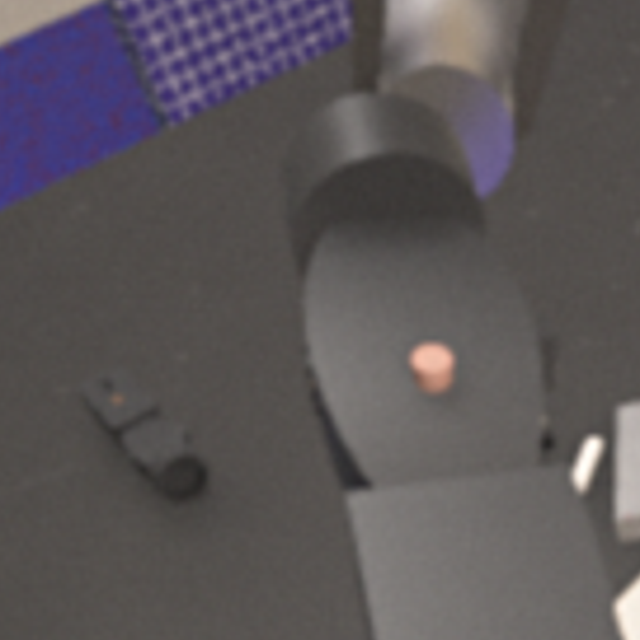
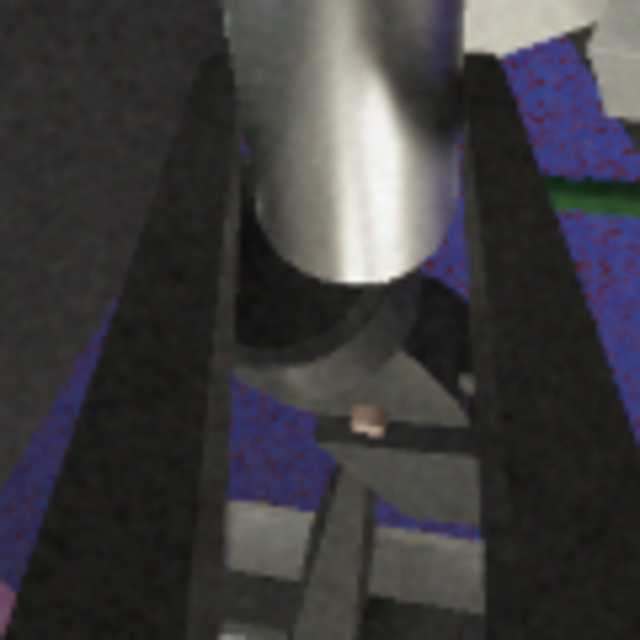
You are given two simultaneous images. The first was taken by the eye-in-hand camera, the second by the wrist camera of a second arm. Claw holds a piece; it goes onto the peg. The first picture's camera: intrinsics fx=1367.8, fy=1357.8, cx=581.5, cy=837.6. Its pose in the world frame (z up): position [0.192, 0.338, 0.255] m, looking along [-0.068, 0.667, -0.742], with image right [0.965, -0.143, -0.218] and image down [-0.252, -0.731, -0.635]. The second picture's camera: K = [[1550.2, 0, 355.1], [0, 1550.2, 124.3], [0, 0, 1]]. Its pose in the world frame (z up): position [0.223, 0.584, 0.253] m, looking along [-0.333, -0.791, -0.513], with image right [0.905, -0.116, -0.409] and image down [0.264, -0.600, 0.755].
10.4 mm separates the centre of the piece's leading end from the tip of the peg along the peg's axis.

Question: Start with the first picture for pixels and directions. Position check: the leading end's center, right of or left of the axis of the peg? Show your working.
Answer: Leading end at [376, 182], peg at [443, 137]
Gap along the axis ≈ 10.4 mm
Pushed straight on, it lands at [381, 137]
Its miss has a component of 63.0 px left
Scale that way ≈ 9.59 px/mm
Offset = 63.0 / 9.59 = 6.6 mm
=> Left

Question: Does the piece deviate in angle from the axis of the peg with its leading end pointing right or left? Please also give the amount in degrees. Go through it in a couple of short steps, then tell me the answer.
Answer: Leading end at [376, 182]
50 mm back along its center line: [469, 556]
If it were straight, that would be at [346, 474]
The difference has a component of 130.0 px right
At about 12.53 px/mm, that's 130.0 / 12.53 = 10.4 mm
Its back end leans asin(10.4 / 50) = 12° that way, so its leading end points left
=> Left, 12°

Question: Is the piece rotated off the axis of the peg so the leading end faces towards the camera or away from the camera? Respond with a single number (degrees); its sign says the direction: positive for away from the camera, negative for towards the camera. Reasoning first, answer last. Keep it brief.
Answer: Leading end at [376, 182]
50 mm back along its center line: [469, 556]
If it were straight, that would be at [346, 474]
The difference has a component of 82.2 px away from the camera
At about 10.09 px/mm, that's 82.2 / 10.09 = 8.1 mm
Its back end leans asin(8.1 / 50) = 9° that way, so its leading end points towards the camera
=> -9

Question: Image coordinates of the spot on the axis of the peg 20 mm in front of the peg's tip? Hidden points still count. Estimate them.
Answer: [440, 227]

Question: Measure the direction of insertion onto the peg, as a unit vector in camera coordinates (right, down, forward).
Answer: [-0.05, -0.77, 0.64]

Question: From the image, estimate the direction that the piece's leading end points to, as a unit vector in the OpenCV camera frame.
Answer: [-0.23, -0.86, 0.46]

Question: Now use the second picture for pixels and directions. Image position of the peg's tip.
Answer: [356, 194]

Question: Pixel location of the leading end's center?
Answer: [278, 251]

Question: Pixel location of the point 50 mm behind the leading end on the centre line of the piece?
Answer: [413, 404]

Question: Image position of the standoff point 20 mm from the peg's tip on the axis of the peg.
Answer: [364, 317]

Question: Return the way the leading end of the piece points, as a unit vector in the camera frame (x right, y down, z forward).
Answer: [-0.25, -0.40, -0.88]

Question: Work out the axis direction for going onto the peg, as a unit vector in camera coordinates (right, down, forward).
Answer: [-0.03, -0.55, -0.83]

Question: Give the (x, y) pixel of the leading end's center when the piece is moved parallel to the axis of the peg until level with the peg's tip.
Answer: [268, 182]

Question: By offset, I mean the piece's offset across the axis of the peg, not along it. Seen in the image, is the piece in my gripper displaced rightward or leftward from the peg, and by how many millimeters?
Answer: Leftward, 6.4 mm

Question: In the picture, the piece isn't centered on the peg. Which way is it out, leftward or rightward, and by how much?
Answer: Leftward, 6.4 mm

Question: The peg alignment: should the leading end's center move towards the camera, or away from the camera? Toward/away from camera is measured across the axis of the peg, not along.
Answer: Towards

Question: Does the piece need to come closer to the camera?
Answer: Yes.
